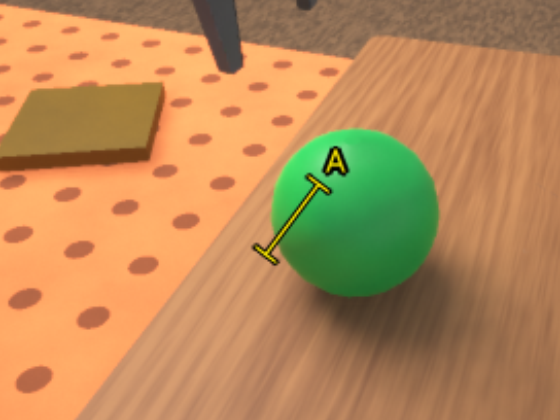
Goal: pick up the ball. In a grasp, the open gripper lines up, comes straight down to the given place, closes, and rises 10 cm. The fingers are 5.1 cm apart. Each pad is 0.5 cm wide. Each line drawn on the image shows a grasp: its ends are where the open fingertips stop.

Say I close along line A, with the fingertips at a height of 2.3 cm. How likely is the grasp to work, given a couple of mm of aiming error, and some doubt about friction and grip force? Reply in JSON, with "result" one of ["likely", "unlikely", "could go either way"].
{"result": "unlikely"}
